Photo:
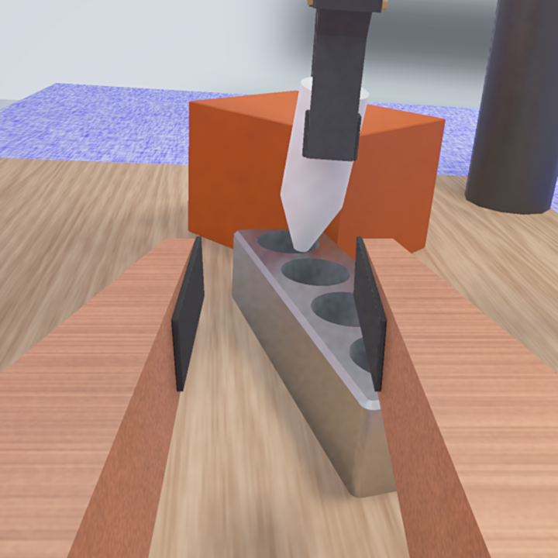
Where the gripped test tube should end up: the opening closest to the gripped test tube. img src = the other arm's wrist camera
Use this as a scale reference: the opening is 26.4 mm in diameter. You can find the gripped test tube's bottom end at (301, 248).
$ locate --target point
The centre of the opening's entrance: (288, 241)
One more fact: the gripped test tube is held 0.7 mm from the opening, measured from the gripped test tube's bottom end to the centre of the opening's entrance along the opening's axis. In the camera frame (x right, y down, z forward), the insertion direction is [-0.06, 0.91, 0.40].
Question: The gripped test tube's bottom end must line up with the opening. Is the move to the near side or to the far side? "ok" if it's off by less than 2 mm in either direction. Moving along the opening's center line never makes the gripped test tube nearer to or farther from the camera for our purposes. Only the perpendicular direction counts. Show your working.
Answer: Tip at (301, 248), opening at (288, 241)
Gap along the axis ≈ 0.7 mm
Pushed straight in, it lands at (301, 249)
Its miss has a component of 6.8 px to the near side
Scale that way ≈ 0.86 px/mm
Offset = 6.8 / 0.86 = 7.9 mm
Final answer: far side
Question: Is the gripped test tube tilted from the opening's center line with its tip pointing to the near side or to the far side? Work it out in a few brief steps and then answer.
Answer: If it were straight, the gripped test tube would be seen about 69° from end-on
It's seen about 61° from end-on
Its rear end leans 69 - 61 = 8° to the near side, so its tip points to the far side
Final answer: far side
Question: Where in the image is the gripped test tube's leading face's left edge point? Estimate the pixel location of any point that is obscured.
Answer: (293, 246)
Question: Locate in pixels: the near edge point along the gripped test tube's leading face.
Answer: (300, 251)
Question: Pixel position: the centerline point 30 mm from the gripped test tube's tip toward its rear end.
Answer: (315, 180)
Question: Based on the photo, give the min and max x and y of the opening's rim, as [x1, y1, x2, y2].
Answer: [256, 230, 319, 253]
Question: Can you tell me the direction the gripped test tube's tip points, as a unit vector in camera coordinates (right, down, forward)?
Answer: [-0.16, 0.84, 0.52]
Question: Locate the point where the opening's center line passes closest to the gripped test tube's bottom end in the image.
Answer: (288, 240)
